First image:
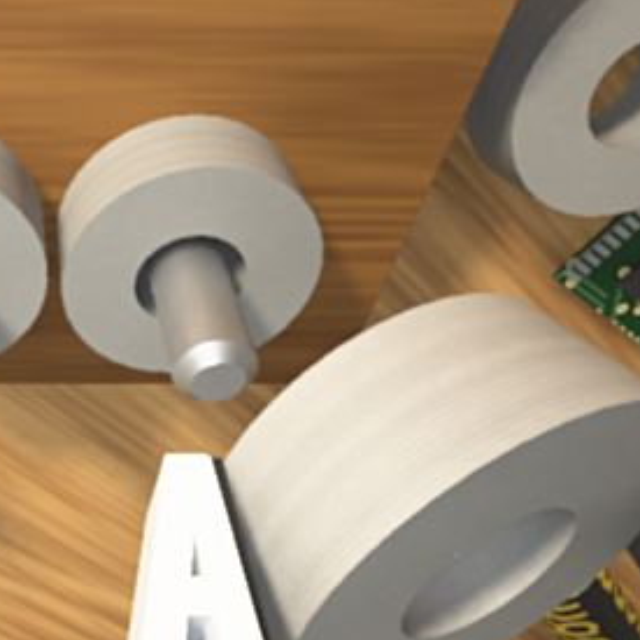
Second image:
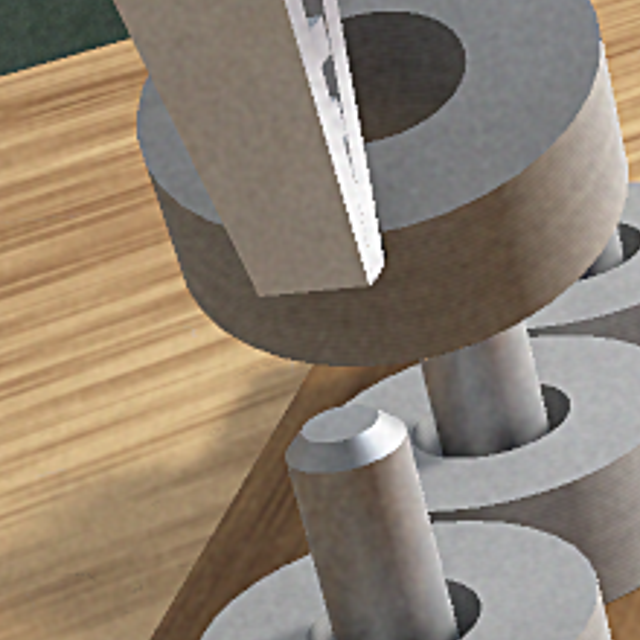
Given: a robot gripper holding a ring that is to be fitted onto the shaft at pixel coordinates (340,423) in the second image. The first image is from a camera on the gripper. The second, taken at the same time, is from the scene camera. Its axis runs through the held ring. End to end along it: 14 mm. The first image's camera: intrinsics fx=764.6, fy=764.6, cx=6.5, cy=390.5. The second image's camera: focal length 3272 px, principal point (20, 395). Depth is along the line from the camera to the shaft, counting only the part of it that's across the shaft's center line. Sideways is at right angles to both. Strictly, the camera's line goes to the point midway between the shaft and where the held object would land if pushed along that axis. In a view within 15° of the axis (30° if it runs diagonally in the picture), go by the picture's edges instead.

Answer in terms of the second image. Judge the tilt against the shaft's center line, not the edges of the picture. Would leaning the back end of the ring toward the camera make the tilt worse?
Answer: Yes
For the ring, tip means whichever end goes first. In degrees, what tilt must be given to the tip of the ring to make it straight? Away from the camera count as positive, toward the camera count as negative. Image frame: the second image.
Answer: -20°
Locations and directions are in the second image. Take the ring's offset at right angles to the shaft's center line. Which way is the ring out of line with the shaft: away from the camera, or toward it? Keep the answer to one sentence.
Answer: It is out of line toward the camera.
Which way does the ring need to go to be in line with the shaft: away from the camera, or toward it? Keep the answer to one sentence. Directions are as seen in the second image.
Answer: It needs to go away from the camera.
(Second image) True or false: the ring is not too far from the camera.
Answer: True
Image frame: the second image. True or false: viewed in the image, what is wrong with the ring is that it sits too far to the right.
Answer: True
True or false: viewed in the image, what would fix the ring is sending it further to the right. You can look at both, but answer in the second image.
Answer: False
